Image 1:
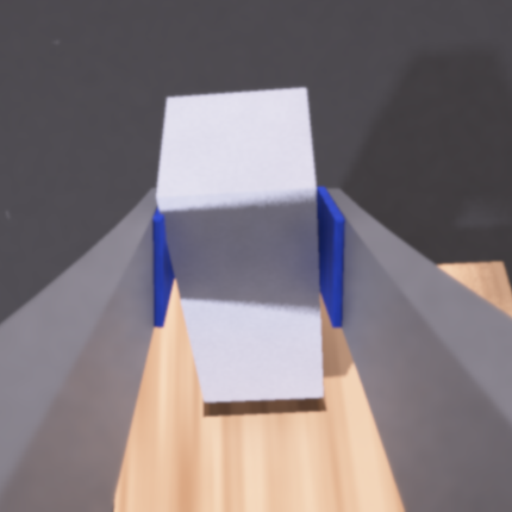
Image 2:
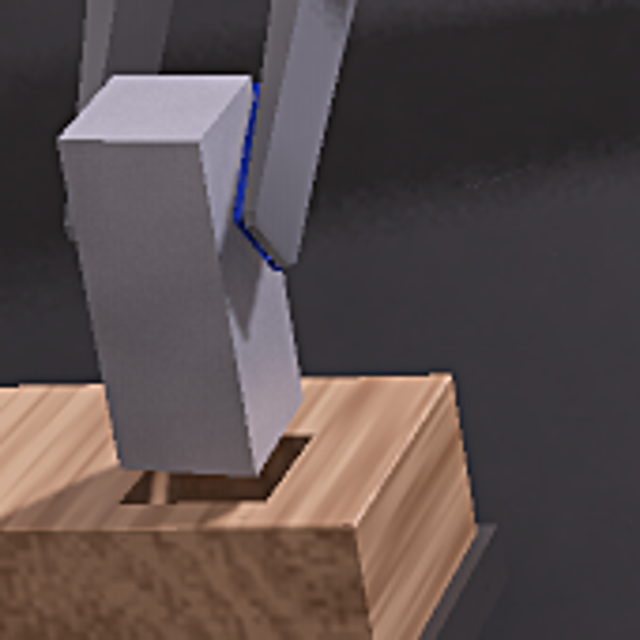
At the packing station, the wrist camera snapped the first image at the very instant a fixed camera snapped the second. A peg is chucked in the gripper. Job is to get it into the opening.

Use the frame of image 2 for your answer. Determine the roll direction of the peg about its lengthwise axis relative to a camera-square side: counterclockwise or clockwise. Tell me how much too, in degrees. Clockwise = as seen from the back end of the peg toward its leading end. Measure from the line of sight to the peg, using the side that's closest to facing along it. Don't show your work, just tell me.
Clockwise, 25°
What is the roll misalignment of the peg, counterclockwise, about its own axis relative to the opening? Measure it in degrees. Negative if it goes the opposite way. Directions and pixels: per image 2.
-2
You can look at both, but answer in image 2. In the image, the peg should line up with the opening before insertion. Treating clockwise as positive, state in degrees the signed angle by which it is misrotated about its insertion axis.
+2°
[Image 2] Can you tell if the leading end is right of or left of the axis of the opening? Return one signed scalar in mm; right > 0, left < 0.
0.2
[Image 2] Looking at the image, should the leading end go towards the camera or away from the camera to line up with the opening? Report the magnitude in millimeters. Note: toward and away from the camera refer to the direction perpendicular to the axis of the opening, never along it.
Towards, 0.9 mm
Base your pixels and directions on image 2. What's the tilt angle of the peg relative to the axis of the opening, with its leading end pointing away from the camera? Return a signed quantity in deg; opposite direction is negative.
7
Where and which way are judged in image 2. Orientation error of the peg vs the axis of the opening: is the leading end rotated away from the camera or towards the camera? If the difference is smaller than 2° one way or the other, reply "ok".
Away
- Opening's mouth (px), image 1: (261, 356)
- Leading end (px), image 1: (262, 348)
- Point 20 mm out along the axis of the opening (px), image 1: (260, 310)
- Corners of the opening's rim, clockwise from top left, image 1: (202, 307), (314, 302), (327, 411), (203, 417)
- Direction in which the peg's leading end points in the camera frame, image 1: [0.10, 0.73, 0.68]
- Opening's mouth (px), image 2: (217, 469)
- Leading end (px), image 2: (212, 434)
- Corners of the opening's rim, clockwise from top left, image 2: (172, 437), (314, 434), (266, 502), (118, 504)
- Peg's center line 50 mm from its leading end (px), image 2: (163, 156)
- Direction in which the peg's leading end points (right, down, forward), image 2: [0.15, 0.93, 0.34]
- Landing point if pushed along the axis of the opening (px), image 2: (218, 466)
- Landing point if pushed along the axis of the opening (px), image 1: (262, 360)
